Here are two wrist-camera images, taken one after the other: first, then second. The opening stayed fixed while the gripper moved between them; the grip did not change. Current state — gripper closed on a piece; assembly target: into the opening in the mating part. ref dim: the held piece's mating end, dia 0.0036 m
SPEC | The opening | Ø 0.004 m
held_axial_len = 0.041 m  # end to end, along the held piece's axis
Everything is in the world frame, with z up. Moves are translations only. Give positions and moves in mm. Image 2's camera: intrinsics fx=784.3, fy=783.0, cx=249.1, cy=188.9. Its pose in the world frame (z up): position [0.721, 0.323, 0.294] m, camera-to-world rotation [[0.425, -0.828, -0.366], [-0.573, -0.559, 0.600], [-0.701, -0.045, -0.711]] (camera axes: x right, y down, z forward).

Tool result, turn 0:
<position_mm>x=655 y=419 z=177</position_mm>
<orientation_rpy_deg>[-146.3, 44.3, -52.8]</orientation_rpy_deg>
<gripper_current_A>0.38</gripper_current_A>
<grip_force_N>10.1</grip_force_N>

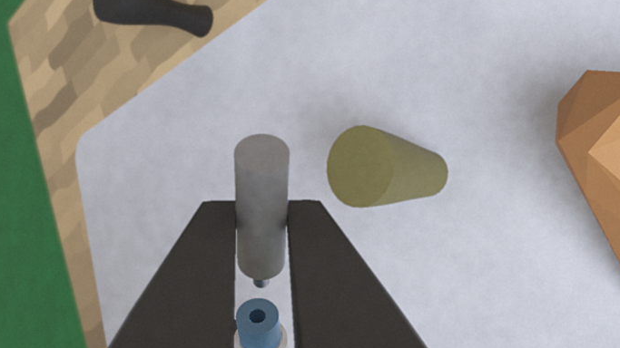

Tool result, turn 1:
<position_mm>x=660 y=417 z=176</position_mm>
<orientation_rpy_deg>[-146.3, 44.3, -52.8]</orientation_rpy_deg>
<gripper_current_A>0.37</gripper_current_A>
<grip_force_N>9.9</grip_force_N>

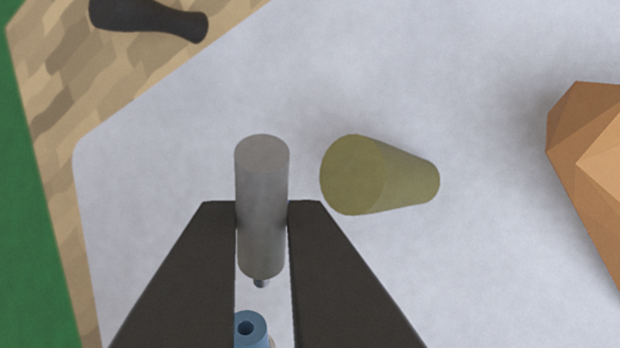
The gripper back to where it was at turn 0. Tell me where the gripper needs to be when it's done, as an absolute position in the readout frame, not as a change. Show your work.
Now at x=660 y=417 z=176
Move by x=-5 y=2 z=1
x: 660 - 5 = 655
y: 417 + 2 = 419
z: 176 + 1 = 177
Answer: x=655 y=419 z=177
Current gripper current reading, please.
0.37 A
